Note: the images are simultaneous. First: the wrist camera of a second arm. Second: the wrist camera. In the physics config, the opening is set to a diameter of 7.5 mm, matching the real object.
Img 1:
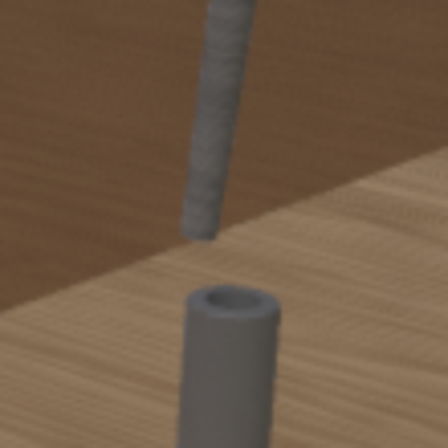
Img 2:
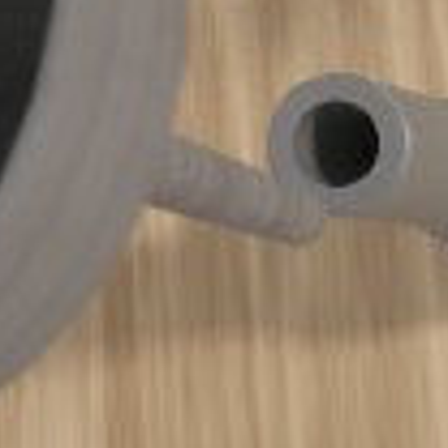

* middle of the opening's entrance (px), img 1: [233, 299]
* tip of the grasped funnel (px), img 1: [198, 235]
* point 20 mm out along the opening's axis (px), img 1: [244, 148]
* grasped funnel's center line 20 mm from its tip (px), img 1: [220, 87]
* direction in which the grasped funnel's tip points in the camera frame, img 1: [-0.12, 0.92, 0.37]
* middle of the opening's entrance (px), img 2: [335, 143]
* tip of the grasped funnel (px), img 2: [297, 217]
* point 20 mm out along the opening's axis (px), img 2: [232, 123]
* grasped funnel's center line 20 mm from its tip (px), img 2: [186, 178]
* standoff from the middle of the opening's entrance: 7.0 mm
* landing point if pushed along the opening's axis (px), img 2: [330, 221]
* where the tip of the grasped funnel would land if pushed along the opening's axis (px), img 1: [195, 286]
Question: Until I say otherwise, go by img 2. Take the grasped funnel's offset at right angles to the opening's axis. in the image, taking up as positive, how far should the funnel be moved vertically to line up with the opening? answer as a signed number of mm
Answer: +6.6 mm
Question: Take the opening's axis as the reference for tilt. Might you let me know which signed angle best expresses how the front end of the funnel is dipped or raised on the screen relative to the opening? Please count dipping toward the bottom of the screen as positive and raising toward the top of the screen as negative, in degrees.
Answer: +5.5°
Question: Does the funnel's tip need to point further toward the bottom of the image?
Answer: No
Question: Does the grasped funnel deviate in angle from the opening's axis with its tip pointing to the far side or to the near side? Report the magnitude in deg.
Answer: 0.6° to the near side
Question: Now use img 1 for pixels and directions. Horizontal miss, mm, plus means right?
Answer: -5.0 mm
